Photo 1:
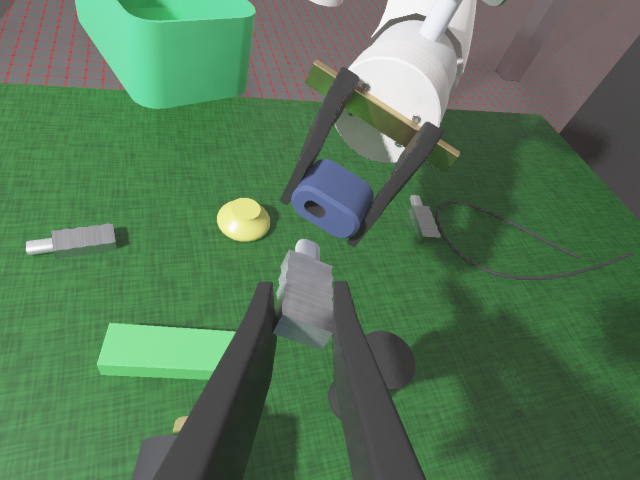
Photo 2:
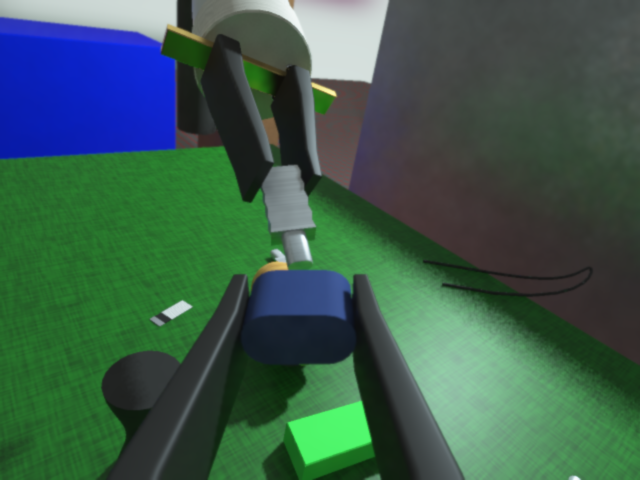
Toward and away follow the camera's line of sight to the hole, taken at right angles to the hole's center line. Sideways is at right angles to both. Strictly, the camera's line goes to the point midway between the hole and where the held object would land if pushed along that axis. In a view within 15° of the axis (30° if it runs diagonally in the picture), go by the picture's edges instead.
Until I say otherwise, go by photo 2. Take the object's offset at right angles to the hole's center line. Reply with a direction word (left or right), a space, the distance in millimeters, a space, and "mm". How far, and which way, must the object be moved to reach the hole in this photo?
right 6 mm

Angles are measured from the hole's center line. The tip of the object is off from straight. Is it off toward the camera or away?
away

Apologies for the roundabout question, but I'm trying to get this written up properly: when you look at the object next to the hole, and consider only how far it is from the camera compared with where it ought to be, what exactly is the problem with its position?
It's too far from the camera

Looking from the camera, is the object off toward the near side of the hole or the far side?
Far side

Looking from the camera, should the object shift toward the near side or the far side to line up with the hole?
Near side

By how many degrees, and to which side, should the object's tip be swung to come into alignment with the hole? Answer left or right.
14 degrees, left
